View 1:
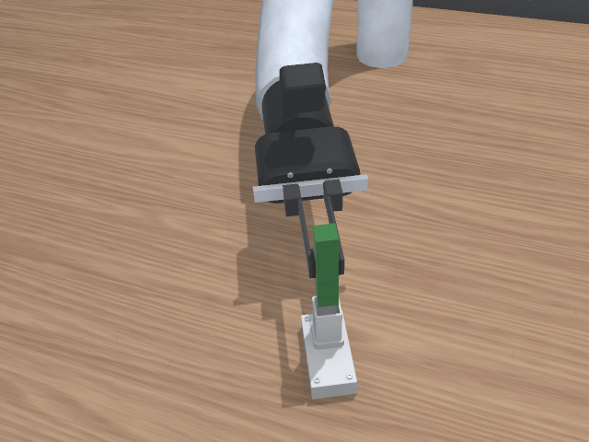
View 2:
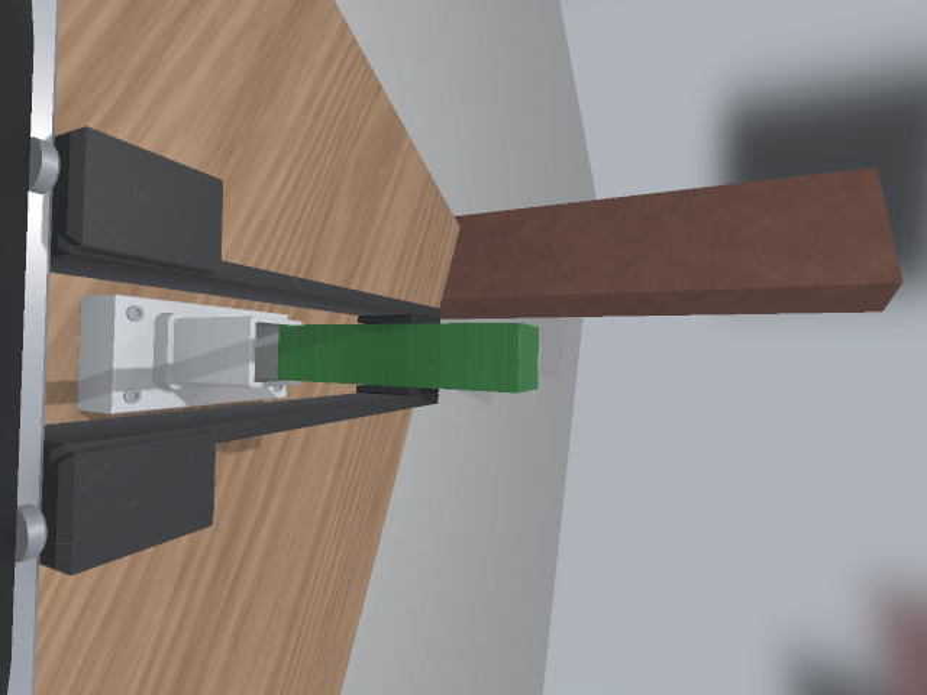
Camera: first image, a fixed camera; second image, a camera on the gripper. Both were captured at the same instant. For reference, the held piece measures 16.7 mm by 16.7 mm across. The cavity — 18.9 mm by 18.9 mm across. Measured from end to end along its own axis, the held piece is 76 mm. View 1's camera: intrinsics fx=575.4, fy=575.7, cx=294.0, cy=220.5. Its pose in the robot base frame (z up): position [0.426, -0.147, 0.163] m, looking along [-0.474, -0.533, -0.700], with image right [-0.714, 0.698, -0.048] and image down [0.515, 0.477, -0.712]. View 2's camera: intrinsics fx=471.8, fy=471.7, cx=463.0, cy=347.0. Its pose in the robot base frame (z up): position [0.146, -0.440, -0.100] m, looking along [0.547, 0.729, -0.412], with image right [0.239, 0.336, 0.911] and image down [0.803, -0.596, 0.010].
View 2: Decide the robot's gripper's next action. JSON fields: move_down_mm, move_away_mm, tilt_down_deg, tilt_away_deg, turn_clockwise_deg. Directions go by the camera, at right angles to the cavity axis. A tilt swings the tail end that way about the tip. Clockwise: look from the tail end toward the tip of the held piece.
{"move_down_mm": 0.0, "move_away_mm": 0.6, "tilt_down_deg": 0, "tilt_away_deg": 0, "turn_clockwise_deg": 0}
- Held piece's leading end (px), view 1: (326, 298)
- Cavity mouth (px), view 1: (326, 305)
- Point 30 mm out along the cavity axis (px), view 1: (326, 282)
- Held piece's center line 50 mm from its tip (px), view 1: (326, 256)
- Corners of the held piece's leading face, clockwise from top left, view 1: (315, 291), (335, 288), (338, 305), (317, 307)
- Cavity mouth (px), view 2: (278, 352)
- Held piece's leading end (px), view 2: (298, 352)
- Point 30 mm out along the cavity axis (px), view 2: (352, 354)
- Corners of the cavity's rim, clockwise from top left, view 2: (256, 321), (300, 325), (298, 380), (254, 382)
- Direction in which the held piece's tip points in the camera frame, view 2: [-0.91, -0.01, 0.41]
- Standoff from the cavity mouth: 8.9 mm
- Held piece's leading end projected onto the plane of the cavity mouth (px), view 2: (277, 352)
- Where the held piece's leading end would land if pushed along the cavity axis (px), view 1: (326, 304)

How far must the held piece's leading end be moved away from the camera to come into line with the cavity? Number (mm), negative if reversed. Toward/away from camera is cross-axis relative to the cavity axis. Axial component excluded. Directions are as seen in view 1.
-0.6

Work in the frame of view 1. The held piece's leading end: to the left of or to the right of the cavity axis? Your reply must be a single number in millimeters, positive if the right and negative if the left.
0.0

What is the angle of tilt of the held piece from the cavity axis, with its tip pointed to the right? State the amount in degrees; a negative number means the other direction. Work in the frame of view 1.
+0.1
